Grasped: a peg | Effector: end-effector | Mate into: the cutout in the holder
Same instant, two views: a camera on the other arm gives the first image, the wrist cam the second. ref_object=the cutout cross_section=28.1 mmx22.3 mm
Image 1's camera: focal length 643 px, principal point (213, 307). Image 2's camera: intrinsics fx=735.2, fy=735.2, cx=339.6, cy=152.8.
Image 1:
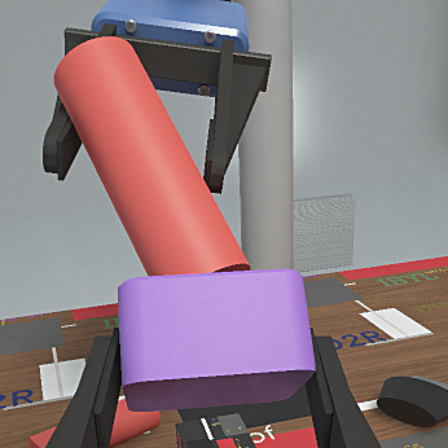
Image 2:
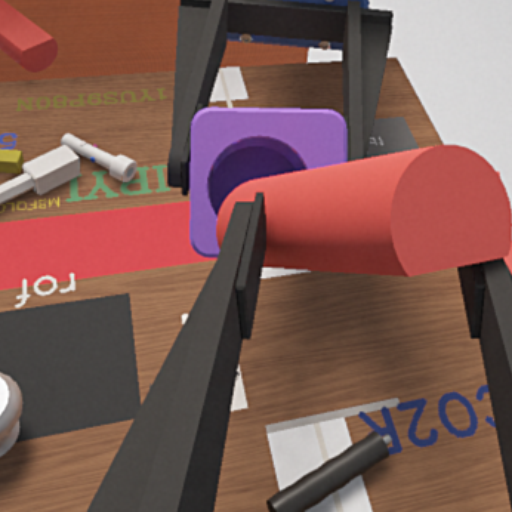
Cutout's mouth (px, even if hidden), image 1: (217, 301)
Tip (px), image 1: (207, 289)
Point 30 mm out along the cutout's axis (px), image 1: (206, 198)
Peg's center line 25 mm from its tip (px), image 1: (169, 215)
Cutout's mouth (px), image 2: (259, 187)
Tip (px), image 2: (264, 229)
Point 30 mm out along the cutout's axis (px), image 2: (266, 180)
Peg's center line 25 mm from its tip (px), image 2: (308, 227)
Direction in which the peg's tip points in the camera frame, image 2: [-0.51, 0.11, 0.86]
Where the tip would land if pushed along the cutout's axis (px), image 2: (262, 229)
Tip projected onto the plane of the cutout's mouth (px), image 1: (210, 315)

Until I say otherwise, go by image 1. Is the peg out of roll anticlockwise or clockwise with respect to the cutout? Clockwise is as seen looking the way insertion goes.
Anticlockwise

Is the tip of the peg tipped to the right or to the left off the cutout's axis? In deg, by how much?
21 degrees right

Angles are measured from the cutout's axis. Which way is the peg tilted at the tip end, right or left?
Right

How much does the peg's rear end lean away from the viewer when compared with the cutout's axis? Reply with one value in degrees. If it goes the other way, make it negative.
-3

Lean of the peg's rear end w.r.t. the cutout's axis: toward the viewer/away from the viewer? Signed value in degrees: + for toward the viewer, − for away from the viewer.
3

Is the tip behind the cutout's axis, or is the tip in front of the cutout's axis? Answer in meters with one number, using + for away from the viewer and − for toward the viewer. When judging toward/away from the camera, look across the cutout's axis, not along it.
0.011

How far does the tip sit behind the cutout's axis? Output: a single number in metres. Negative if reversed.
0.011
